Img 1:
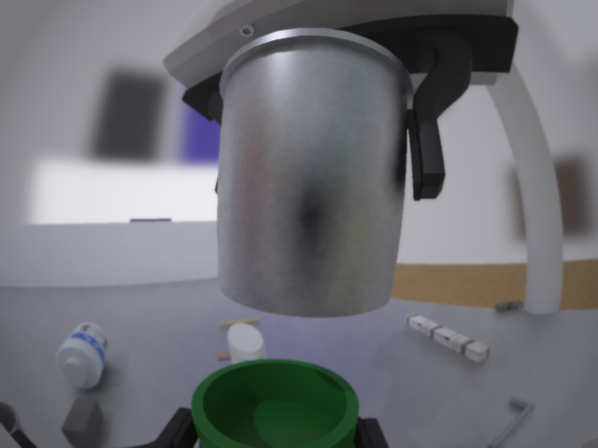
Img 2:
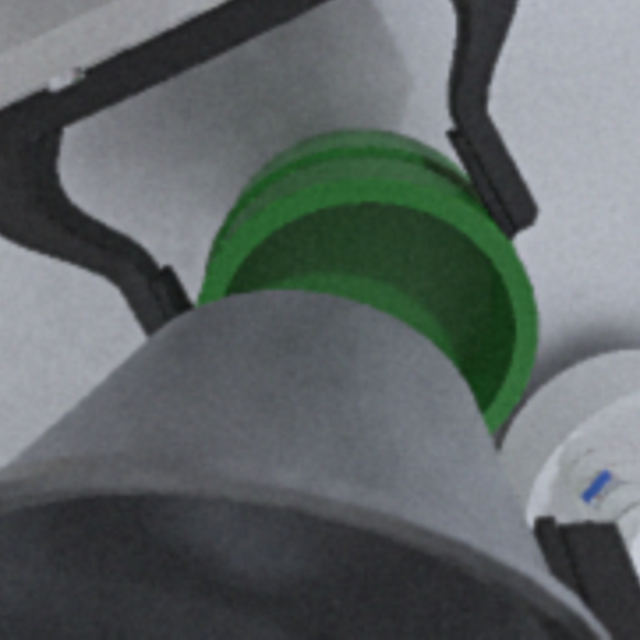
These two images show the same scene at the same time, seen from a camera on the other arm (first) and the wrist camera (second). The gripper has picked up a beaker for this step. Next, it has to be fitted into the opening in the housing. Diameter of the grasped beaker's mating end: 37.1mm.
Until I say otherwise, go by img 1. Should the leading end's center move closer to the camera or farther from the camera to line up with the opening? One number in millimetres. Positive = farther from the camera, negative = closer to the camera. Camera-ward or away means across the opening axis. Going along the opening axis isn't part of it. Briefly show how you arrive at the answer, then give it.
Img 1: leading end at (305, 287), opening at (274, 397)
Img 2: leading end at (292, 459), opening at (366, 341)
Let g be the gap along the axis, d the offset away from img 1's camera, and s the offset to the right in img 1
s ≈ 7.4 mm
In img 1 it looks 23.3 mm out along the axis: 0.77 g + 0.63 d - 0.04 s = 23.3
In img 2 it looks 11.8 mm out along the axis: 0.35 g + 0.85 d + 0.4 s = 11.8
Solving: g = 33.4 mm, d = -3.3 mm
Answer: 3.3

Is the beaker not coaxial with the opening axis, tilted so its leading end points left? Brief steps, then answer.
Leading end at (305, 287)
30 mm back along its center line: (313, 152)
If it were straight, that would be at (307, 152)
The difference has a component of 6.1 px right
At about 4.44 px/mm, that's 6.1 / 4.44 = 1.4 mm
Its rear end leans asin(1.4 / 30) = 3° that way, so its leading end points left
Answer: Yes
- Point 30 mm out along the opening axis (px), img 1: (272, 296)
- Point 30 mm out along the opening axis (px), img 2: (375, 437)
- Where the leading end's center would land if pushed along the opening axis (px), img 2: (304, 348)
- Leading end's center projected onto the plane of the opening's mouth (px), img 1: (302, 404)
